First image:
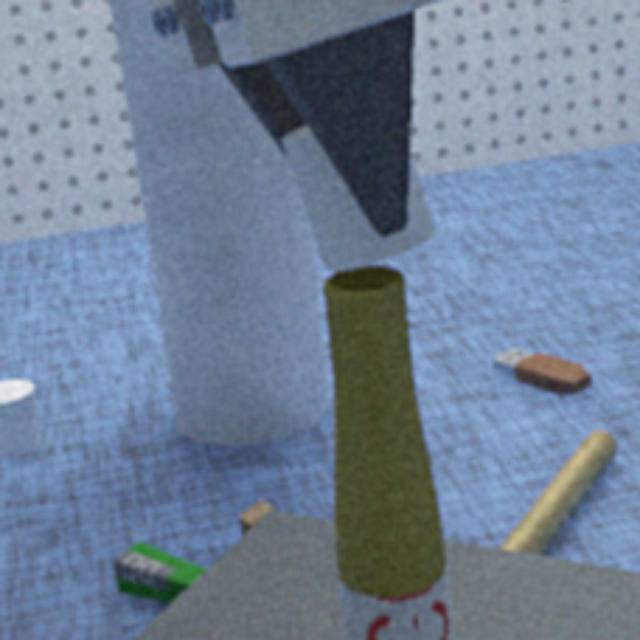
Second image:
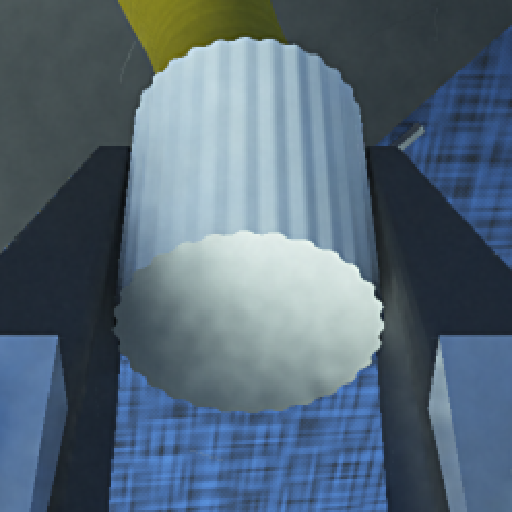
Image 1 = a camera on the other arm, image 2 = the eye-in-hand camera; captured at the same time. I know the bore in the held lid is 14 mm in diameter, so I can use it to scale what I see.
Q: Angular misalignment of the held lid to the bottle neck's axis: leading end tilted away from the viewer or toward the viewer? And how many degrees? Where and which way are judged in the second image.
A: 5° toward
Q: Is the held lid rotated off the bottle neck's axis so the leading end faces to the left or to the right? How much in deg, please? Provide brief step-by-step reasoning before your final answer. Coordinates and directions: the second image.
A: Leading end at (248,128)
20 mm back along its center line: (248,320)
If it were straight, that would be at (307,281)
The difference has a component of 70.3 px to the left
At about 15.1 px/mm, that's 70.3 / 15.1 = 4.7 mm
Its back end leans asin(4.7 / 20) = 14° that way, so its leading end points to the right
=> 14° right
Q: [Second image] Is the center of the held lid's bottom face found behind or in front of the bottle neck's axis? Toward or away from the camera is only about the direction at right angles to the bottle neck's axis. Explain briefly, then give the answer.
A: The second image: leading end at (248,128), bottle neck at (253,142)
The first image: leading end at (380,249), bottle neck at (363,278)
Let g be the gap along the axis, d the offset away from the second image's camera, and s the offset to the right in the second image
s ≈ 0.0 mm
In the second image it looks -1.1 mm out along the axis: 0.55 g + 0.84 d = -1.1
In the first image it looks 4.2 mm out along the axis: 0.94 g - 0.2 d - 0.28 s = 4.2
Solving: g = 3.7 mm, d = -3.7 mm
=> In front
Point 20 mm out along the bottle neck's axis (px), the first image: (350,151)
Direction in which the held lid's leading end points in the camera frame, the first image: [0.30, 0.94, 0.15]
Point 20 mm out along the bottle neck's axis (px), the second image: (310,288)
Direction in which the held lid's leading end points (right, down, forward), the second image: [0.00, -0.60, 0.80]
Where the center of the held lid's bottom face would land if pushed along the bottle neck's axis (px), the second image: (239,106)
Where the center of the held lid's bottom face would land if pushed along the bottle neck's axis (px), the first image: (382,271)
